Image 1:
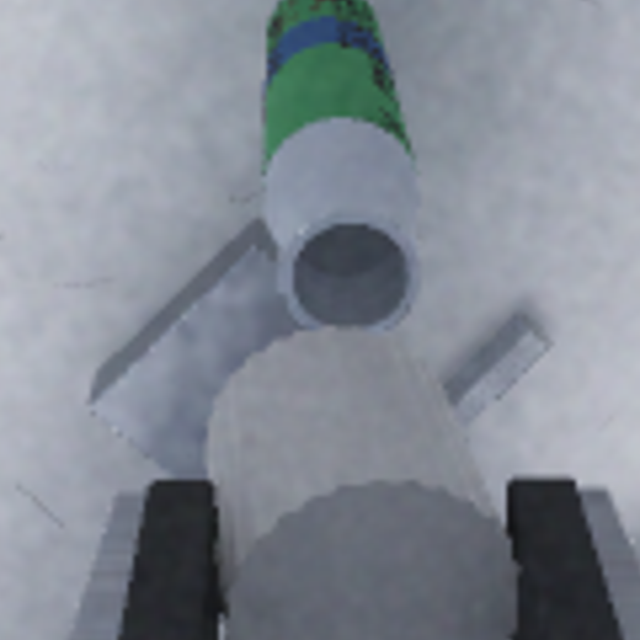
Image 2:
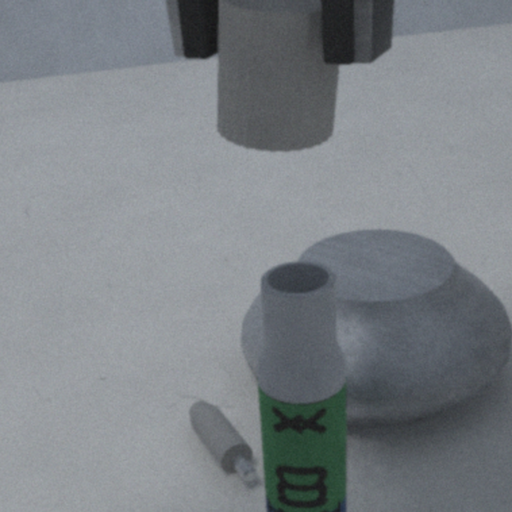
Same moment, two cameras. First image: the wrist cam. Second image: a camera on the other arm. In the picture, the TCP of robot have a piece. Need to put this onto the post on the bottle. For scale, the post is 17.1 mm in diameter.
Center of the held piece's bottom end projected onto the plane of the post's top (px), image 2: (281, 276)
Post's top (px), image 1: (350, 277)
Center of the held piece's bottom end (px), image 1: (329, 438)
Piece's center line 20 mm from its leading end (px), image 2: (280, 28)

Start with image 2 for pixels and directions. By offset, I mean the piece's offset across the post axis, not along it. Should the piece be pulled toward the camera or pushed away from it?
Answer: pulled
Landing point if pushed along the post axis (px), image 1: (319, 282)

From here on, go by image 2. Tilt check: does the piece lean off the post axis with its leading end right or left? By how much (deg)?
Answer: Left, 6°
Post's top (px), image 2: (298, 278)
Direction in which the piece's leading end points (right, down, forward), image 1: [-0.13, -0.31, 0.94]
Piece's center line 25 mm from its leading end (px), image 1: (373, 602)
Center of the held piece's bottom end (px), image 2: (274, 128)
